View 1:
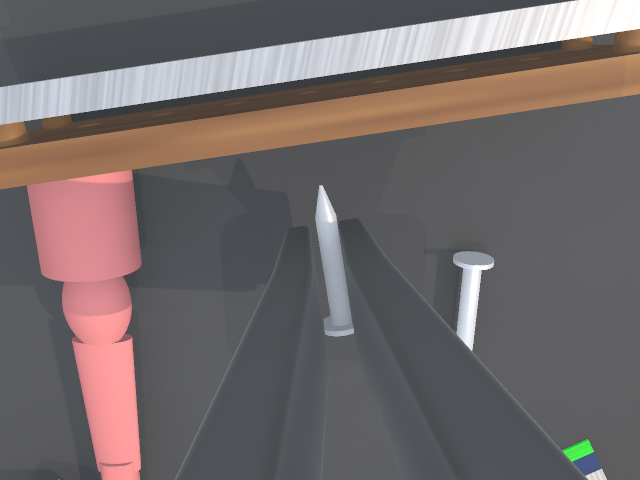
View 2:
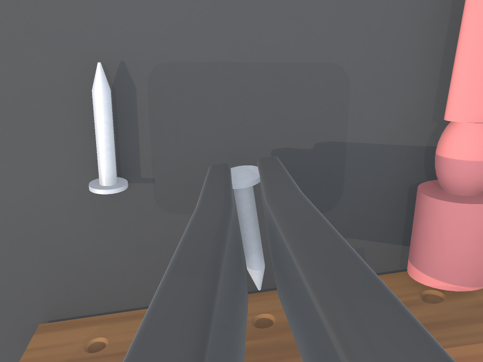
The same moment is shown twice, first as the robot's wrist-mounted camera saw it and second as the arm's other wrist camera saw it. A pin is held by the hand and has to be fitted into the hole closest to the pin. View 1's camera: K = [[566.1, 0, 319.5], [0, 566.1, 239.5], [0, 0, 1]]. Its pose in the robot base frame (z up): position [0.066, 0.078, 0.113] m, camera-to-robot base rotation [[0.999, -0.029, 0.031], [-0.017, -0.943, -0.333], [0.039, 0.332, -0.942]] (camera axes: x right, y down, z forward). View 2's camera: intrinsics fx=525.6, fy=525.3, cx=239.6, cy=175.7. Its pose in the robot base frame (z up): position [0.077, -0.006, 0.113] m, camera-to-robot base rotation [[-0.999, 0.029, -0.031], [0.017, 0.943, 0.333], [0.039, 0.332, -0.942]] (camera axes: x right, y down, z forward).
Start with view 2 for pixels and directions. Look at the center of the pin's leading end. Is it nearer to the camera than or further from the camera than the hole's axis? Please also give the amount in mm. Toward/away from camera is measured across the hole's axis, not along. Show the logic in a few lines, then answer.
View 2: leading end at (259, 289), hole at (263, 320)
View 1: leading end at (320, 185), hole at (312, 125)
Let g be the gap along the axis, d the offset away from view 2's camera, and s the offset to the right in view 2
s ≈ 0.1 mm
In view 2 it looks 6.5 mm out along the axis: 0.82 g + 0.58 d = 6.5
In view 1 it looks 10.3 mm out along the axis: 0.99 g - 0.14 d = 10.3
Solving: g = 10.0 mm, d = -2.9 mm
Final answer: 2.9 mm nearer

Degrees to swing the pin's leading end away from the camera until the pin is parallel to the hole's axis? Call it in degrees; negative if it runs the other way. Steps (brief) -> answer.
If it were straight, the pin would be seen about 58° from end-on
It's seen about 53° from end-on
Its back end leans 58 - 53 = 5° nearer to the camera, so its leading end points further from the camera
Final answer: -5
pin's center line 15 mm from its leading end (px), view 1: (333, 265)
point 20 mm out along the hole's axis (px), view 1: (328, 232)
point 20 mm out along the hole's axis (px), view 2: (251, 241)
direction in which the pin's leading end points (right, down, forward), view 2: [0.15, 0.90, 0.41]
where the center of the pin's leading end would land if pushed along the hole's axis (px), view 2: (265, 328)
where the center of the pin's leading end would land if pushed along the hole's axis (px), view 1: (312, 128)
